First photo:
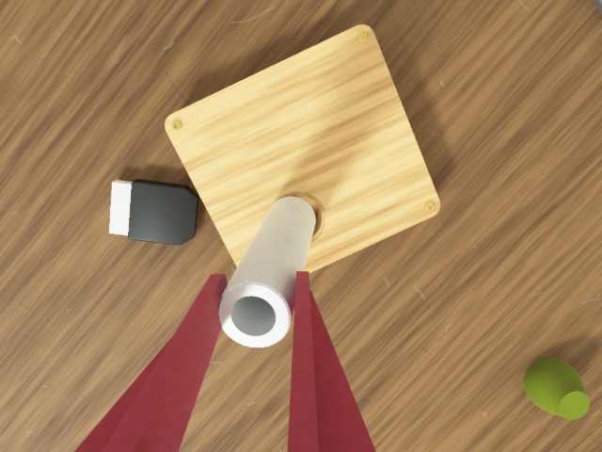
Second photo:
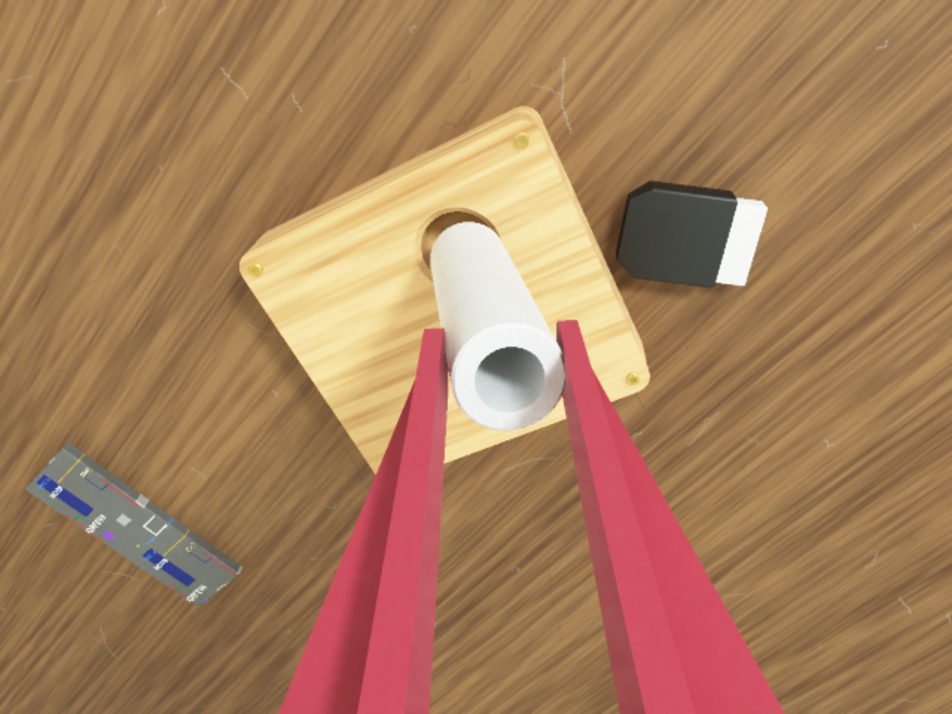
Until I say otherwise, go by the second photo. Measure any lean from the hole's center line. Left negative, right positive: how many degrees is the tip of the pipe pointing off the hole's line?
-8°

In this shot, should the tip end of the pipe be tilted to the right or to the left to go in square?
It should be tilted to the right.

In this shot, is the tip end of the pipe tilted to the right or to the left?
It's tilted to the left.

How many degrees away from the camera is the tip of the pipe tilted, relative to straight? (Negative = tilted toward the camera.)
9°

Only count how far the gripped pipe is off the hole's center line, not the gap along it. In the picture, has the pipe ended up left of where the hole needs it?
No

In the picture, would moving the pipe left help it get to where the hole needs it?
Yes

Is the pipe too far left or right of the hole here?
right
